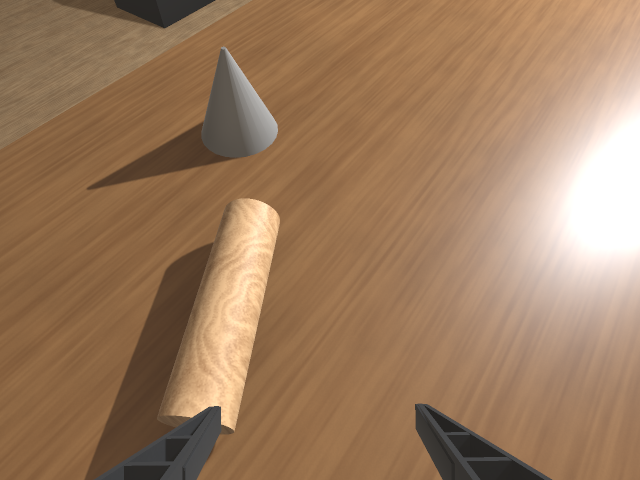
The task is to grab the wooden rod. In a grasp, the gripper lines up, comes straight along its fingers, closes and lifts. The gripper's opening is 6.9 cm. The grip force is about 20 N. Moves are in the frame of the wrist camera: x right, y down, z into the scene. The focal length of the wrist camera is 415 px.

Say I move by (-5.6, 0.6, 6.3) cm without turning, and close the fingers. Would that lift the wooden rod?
Yes

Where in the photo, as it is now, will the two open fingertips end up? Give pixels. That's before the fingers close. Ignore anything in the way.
(139, 377) and (275, 375)
